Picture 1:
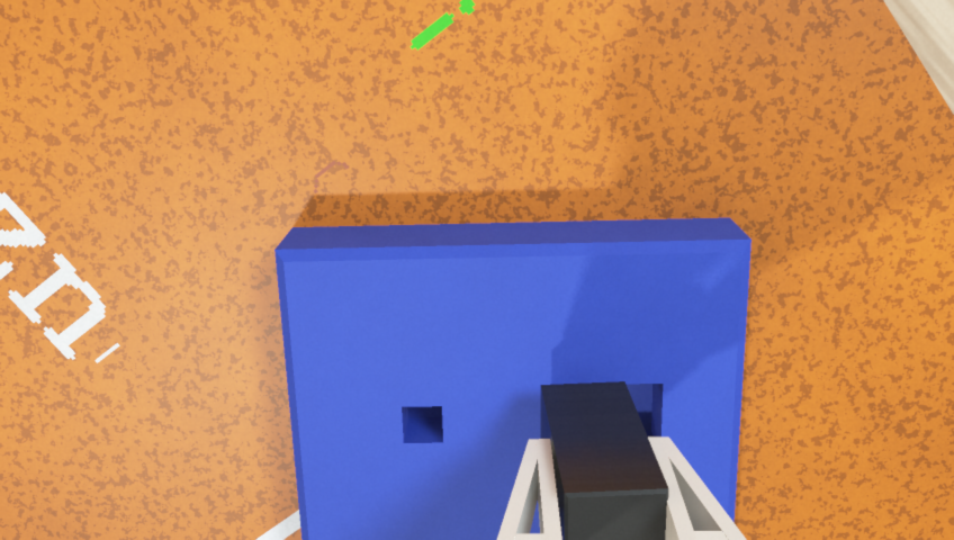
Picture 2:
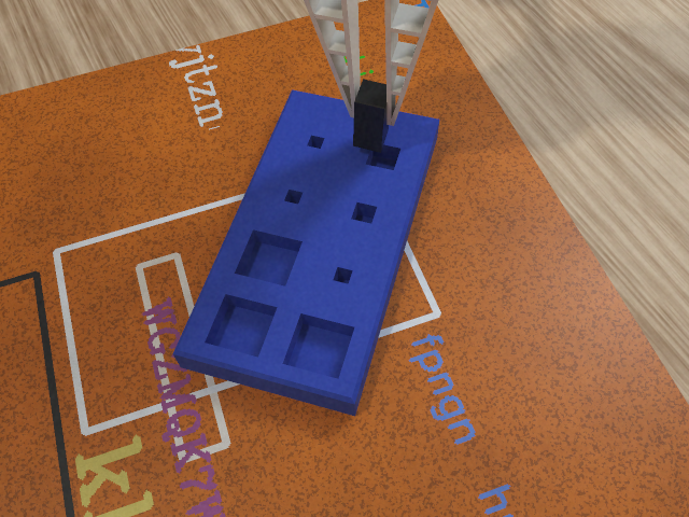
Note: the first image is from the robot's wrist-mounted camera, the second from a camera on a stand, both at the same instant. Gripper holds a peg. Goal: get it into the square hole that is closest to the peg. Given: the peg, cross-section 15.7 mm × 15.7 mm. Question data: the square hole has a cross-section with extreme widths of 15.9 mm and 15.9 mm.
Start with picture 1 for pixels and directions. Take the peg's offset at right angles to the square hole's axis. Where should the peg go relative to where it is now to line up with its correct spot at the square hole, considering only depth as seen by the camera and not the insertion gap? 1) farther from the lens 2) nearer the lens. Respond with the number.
1

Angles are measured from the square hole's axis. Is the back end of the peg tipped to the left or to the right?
right

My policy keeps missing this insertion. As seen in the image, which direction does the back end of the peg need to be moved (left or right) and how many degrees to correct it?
Left, 2 degrees

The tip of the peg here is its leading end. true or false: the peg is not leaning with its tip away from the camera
true

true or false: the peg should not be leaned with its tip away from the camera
false

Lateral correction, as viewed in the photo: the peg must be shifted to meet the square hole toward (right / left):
Right
